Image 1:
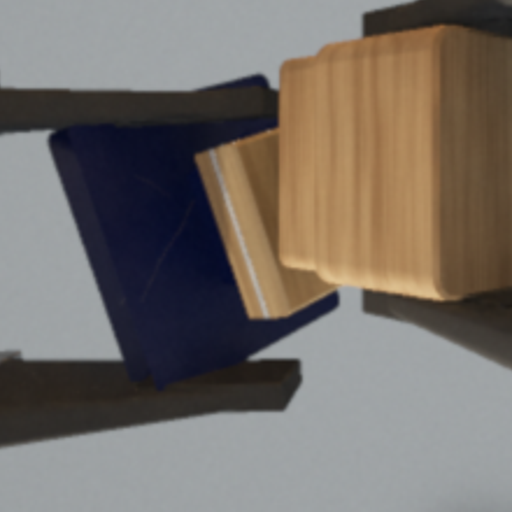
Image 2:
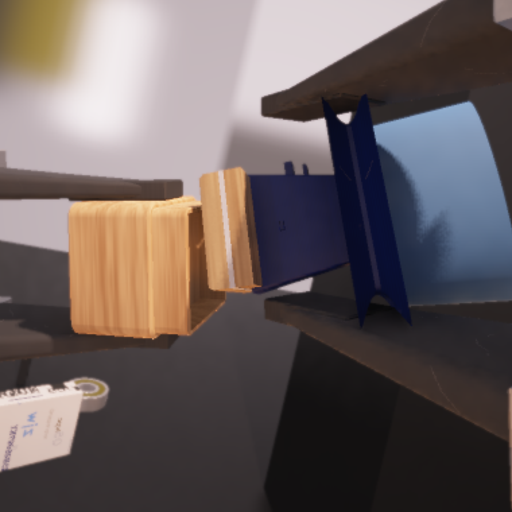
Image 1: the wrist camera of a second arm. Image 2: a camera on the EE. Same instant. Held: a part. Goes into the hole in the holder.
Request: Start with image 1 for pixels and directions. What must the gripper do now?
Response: Tilt the part's back end 9.2 deg up in the image and 2.9 deg toward the camera, pivoting on its tip. Turn it 15.7 deg counterclockwise, as seen from its back end. Shift the part 7 mm up in the image and 2 mm away from the camera. Then guide it straight in.
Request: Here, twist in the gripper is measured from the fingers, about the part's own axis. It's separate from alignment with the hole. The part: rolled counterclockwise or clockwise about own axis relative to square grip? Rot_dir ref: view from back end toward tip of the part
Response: Clockwise
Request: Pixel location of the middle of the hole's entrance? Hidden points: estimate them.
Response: (352, 162)
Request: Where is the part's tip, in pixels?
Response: (326, 202)
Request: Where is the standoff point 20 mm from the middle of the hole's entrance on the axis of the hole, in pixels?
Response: (281, 162)
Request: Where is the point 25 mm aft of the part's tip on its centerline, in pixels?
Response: (248, 218)
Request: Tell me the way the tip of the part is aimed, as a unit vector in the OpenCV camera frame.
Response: [0.65, -0.16, -0.74]
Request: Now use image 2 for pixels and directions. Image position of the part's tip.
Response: (220, 238)
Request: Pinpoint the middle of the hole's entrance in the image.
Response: (209, 261)
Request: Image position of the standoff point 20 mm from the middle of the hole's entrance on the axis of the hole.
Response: (274, 263)
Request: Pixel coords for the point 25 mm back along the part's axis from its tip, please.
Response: (304, 225)
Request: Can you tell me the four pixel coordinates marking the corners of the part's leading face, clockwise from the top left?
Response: (198, 178), (229, 200), (238, 290), (208, 288)
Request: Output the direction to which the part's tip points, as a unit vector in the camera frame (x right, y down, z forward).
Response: [-0.97, 0.17, 0.19]
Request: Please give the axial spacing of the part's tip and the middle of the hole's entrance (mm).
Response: 4
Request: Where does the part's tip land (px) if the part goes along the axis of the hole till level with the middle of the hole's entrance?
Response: (205, 238)
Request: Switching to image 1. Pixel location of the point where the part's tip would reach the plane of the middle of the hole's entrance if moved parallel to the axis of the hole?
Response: (343, 203)
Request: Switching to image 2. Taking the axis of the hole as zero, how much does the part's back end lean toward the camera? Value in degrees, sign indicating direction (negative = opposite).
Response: -0.9
